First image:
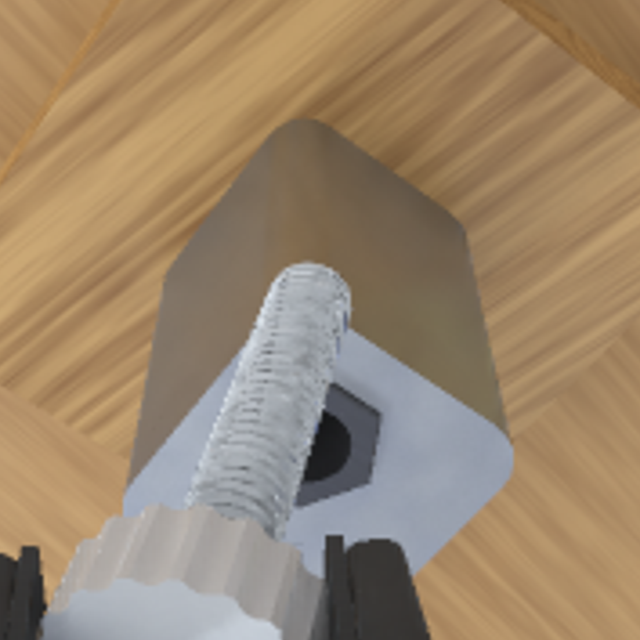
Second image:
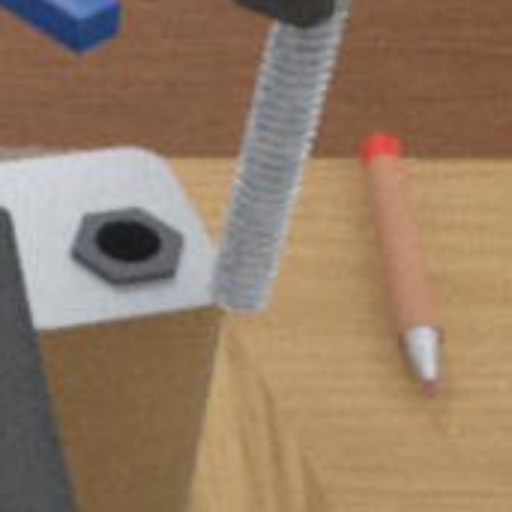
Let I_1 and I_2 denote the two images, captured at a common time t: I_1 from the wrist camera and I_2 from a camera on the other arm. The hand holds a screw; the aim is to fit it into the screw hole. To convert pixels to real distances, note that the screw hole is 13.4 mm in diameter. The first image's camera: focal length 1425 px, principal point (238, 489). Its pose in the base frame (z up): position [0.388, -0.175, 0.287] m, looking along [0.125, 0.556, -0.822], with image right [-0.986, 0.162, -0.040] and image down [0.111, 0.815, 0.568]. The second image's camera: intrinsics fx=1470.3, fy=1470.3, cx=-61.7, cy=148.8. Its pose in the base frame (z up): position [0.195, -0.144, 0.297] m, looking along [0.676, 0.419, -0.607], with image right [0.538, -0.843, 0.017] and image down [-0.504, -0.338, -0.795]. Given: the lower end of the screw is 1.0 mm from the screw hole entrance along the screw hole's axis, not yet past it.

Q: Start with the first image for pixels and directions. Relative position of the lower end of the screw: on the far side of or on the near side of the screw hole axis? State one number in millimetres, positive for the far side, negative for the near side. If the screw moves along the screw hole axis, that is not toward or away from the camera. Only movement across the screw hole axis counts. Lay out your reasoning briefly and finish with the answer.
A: The first image: tip at (311, 298), screw hole at (307, 445)
The second image: tip at (237, 296), screw hole at (127, 241)
Let g be the gap along the axis, d the offset away from the first image's camera, and s the offset to the right in the first image
s ≈ 0.6 mm
In the first image it looks -20.6 mm out along the axis: 0.54 g + 0.84 d = -20.6
In the second image it looks 21.6 mm across the axis (right is positive): -0.87 d - 0.5 s = 21.6
Solving: g = 1.0 mm, d = -25.2 mm
Final answer: -25.2
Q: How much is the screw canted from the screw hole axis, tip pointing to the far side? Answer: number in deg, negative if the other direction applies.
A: -1
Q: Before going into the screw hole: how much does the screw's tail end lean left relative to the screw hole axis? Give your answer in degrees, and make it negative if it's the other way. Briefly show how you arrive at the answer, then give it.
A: Tip at (311, 298)
50 mm back along its center line: (238, 505)
If it were straight, that would be at (312, 504)
The difference has a component of 73.3 px left
At about 8.93 px/mm, that's 73.3 / 8.93 = 8.2 mm
Its tail end leans asin(8.2 / 50) = 9° that way, so its tip points right
Final answer: 9
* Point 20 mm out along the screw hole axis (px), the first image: (307, 523)
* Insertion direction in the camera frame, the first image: [0.04, -0.57, 0.82]
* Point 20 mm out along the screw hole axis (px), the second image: (137, 161)
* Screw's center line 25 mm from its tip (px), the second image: (266, 183)
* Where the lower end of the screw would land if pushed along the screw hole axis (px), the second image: (236, 300)
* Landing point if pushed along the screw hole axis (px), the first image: (311, 295)
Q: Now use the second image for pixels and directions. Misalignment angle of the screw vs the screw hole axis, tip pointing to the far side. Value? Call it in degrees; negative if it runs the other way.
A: -9
